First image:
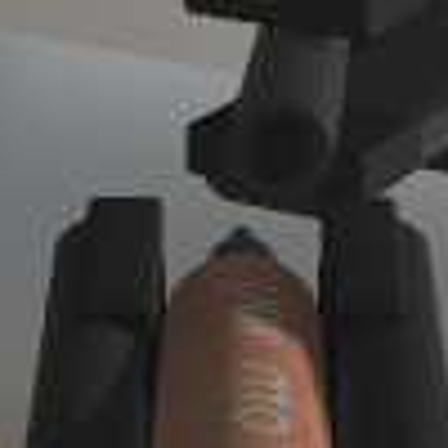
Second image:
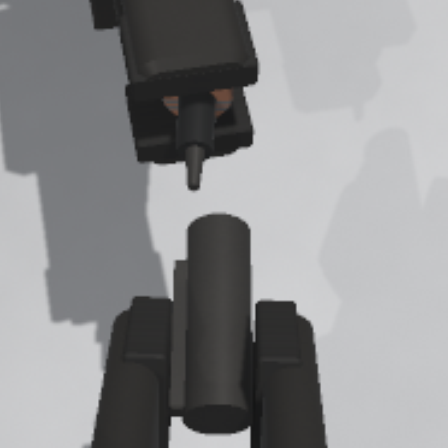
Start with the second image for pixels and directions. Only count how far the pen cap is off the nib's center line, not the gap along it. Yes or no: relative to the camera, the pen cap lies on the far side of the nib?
No

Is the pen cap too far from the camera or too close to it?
Too close to the camera, by 4.3 mm.

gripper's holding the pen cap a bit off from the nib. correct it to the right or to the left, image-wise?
to the left

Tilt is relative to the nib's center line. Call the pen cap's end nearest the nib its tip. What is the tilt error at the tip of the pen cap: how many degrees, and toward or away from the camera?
5° away from the camera
